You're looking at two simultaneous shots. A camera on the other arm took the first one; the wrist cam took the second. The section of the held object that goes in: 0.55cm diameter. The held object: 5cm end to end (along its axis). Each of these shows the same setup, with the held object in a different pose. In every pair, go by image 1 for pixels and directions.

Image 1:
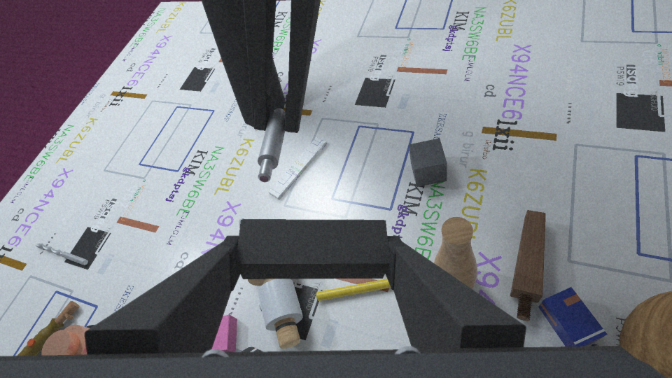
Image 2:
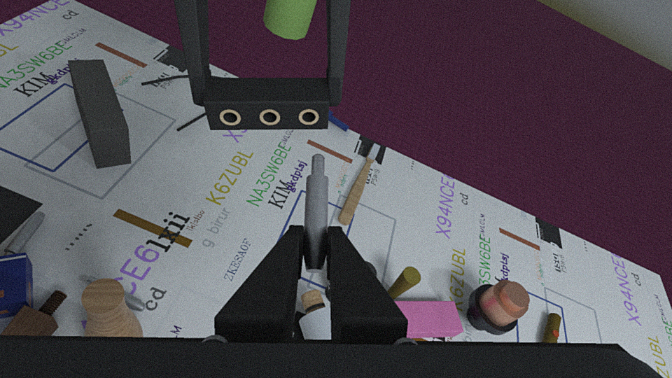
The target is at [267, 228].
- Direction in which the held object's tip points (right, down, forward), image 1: [-0.03, 0.71, -0.70]

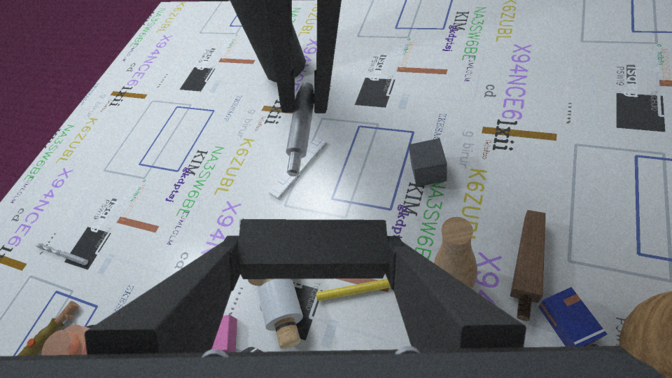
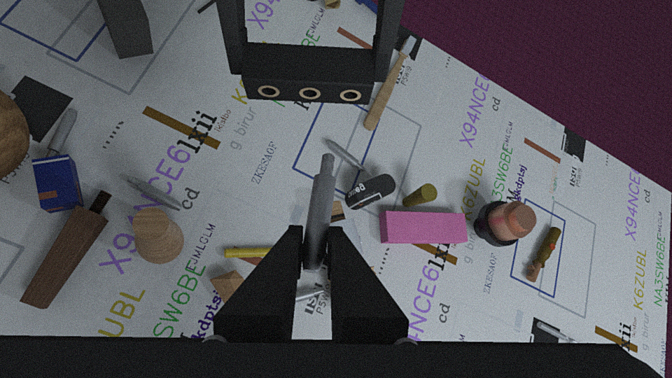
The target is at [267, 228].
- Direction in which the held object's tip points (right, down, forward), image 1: [-0.09, 0.90, -0.43]

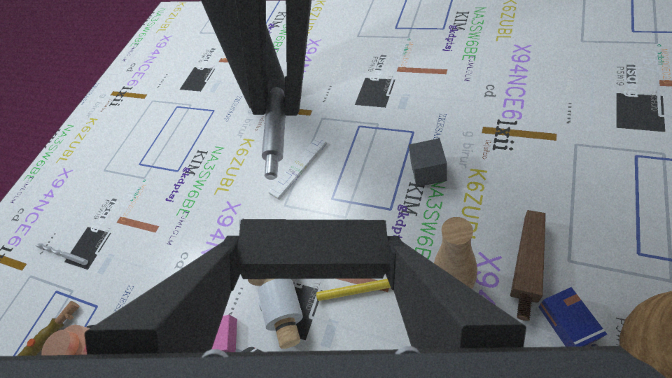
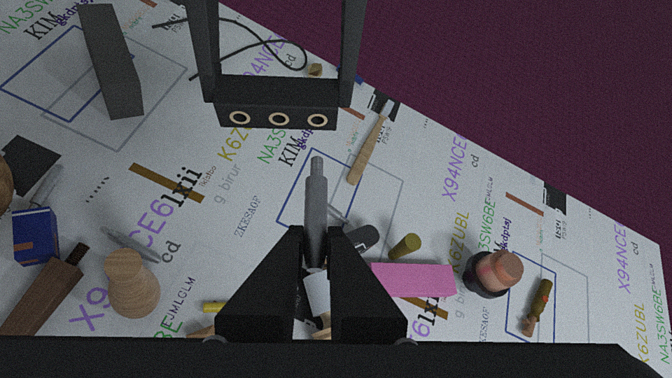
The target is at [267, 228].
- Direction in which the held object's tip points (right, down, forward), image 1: [0.02, 0.86, -0.51]

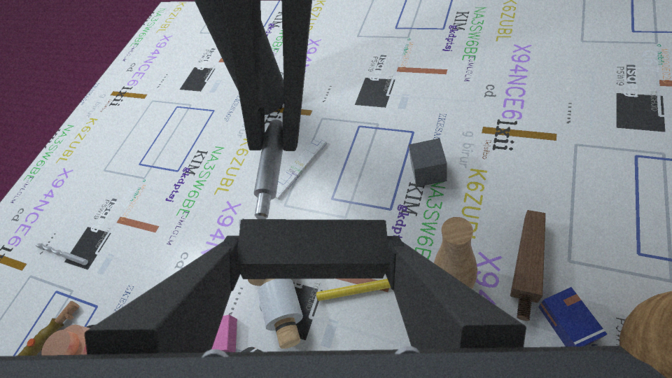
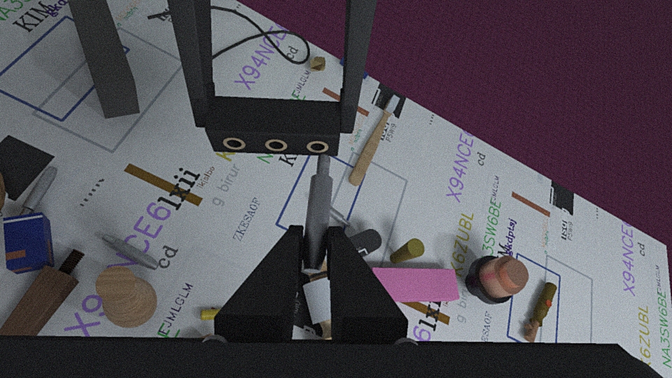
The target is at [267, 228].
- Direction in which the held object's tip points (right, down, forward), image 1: [-0.05, 0.85, -0.52]

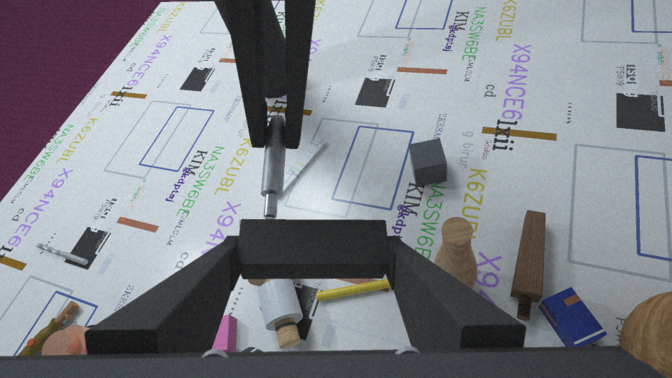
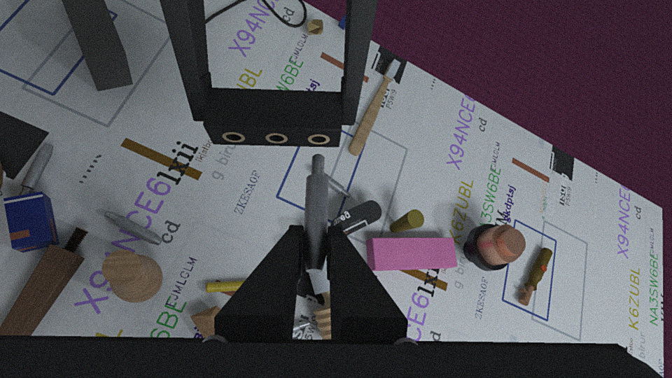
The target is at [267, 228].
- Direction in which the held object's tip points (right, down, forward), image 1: [0.00, 0.91, -0.41]

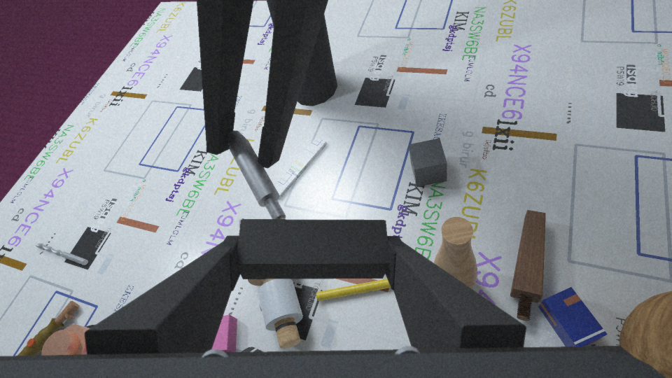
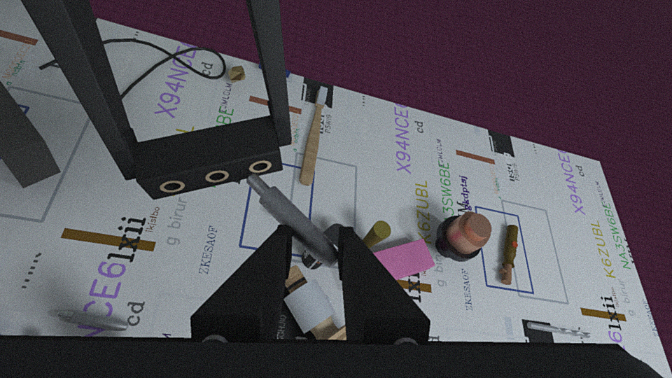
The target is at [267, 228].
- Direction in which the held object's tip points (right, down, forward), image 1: [0.50, 0.76, -0.42]
